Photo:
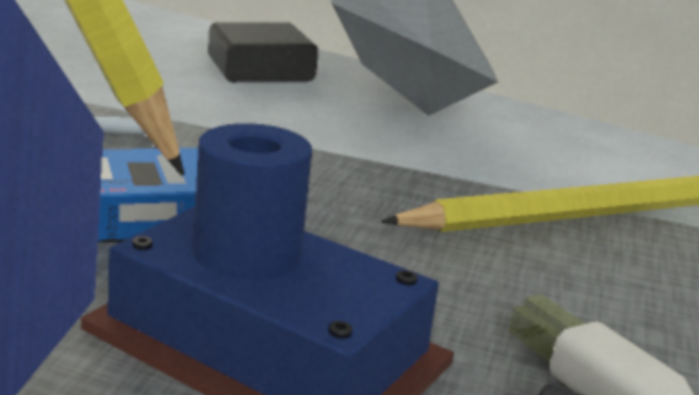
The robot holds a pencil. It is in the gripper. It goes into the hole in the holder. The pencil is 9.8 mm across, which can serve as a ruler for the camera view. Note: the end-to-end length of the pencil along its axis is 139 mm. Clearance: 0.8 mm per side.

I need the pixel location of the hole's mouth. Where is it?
(255, 142)

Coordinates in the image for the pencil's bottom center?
(182, 174)

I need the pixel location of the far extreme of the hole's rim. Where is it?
(255, 133)

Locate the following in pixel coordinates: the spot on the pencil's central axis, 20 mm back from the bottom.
(137, 85)

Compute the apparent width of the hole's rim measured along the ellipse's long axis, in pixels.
51

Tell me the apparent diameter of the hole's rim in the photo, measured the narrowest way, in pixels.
18

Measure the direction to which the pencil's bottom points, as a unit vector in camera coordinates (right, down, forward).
[0.41, 0.82, 0.40]

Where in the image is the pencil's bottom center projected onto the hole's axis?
(257, 121)

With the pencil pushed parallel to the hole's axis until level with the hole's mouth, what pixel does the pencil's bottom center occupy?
(181, 198)

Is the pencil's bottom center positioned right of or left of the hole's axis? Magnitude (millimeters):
14.3 mm left

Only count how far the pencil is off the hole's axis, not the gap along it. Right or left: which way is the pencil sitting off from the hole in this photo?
left

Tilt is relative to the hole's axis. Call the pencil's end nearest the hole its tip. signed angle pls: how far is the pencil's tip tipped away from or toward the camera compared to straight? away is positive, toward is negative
+7.0°

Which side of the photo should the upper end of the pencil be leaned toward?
The right.

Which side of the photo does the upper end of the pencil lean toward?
The left.

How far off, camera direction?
32.0 mm too close to the camera.

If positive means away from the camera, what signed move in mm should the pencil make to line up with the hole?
+32.0 mm
